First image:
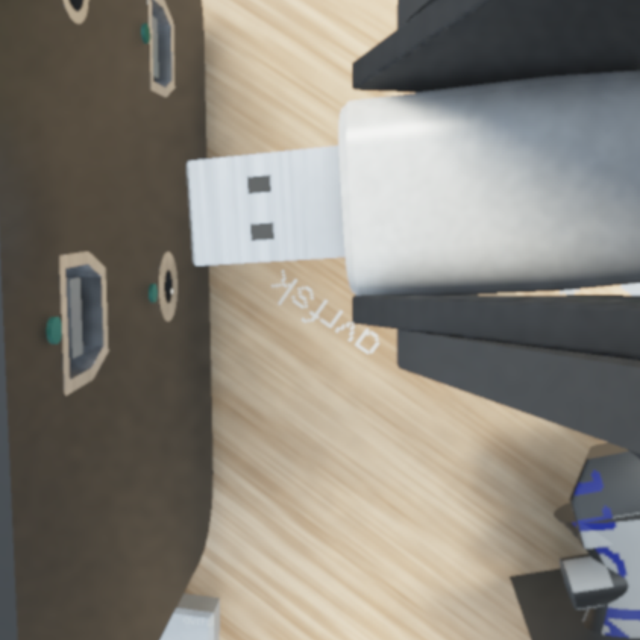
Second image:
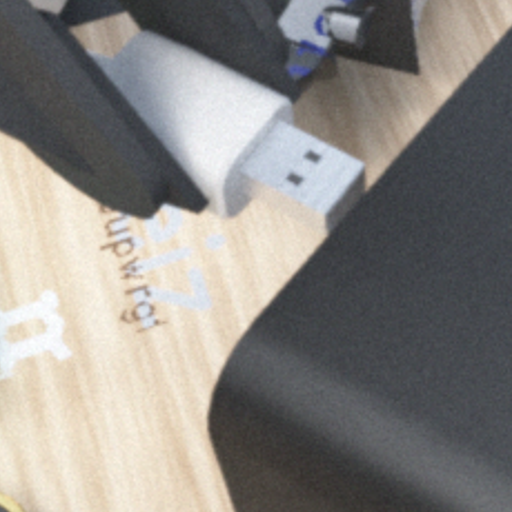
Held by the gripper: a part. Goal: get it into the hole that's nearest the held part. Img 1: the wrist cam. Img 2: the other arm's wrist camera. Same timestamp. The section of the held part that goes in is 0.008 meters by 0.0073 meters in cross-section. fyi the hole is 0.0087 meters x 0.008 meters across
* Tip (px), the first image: [203, 213]
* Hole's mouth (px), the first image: [85, 317]
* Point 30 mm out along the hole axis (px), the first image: [475, 321]
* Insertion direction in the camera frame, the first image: [-0.97, 0.00, 0.24]
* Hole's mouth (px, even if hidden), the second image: [454, 176]
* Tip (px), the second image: [347, 206]
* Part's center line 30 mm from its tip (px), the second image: [130, 94]
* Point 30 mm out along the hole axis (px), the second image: [246, 69]
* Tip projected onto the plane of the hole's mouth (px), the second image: [414, 242]
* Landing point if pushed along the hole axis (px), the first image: [95, 216]
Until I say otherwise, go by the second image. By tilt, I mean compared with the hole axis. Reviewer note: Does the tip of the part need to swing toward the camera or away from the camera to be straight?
The tip needs to swing 6° toward the camera.
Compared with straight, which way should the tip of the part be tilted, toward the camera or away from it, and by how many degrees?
Toward the camera, 6°
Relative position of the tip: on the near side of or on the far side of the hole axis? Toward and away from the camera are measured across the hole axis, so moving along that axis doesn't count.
Near side
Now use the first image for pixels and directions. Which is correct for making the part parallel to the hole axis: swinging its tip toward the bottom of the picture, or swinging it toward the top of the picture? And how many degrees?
Up, 3°
